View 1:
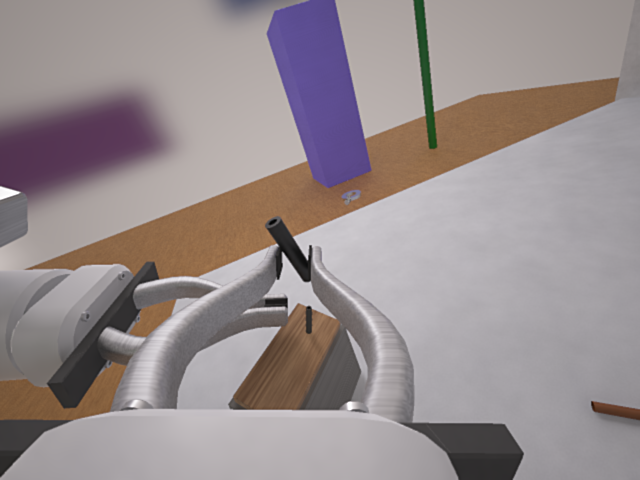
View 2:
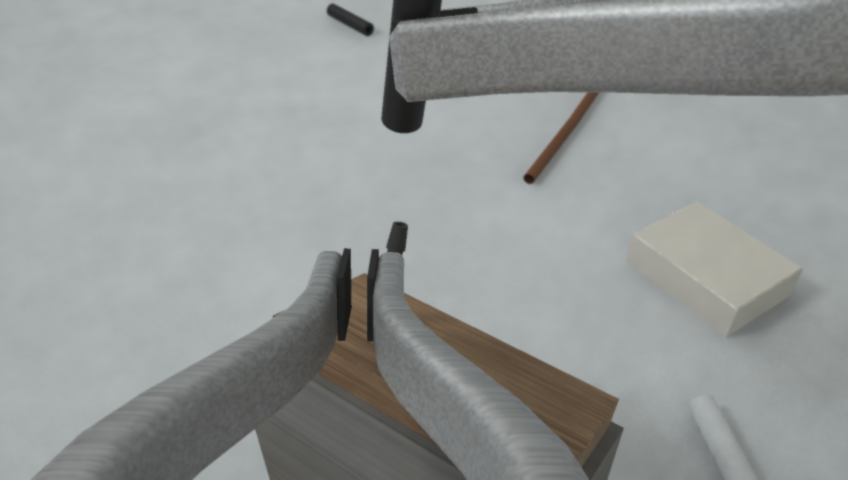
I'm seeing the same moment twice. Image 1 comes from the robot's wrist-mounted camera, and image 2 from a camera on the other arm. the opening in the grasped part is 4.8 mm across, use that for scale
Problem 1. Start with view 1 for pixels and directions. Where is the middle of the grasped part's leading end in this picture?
(309, 276)
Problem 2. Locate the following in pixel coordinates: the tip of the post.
(308, 307)
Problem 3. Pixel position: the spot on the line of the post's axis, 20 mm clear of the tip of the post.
(308, 285)
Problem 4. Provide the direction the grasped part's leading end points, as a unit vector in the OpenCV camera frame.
[0.40, 0.72, 0.56]
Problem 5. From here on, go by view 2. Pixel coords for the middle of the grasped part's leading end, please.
(401, 120)
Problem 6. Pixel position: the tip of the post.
(400, 224)
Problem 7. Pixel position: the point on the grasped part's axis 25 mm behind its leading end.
(415, 12)
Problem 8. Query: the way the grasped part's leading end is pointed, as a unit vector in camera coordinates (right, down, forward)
[-0.13, 0.65, 0.75]
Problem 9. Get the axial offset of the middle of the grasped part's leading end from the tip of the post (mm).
22.7 mm
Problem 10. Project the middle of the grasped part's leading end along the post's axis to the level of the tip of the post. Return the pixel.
(382, 220)
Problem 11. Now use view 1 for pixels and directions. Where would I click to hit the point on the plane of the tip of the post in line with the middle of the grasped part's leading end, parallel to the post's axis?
(309, 302)
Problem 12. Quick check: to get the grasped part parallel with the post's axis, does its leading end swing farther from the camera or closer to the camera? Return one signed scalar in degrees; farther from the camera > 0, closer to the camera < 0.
1
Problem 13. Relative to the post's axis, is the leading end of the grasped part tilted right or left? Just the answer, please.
right
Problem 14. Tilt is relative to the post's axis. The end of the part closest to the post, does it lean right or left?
It leans right.
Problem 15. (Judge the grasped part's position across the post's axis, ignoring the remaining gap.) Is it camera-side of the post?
No.
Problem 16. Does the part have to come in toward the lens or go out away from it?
in
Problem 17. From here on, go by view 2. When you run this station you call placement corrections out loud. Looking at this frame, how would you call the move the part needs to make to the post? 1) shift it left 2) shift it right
2
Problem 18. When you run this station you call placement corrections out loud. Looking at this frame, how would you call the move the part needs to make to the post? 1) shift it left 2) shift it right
2
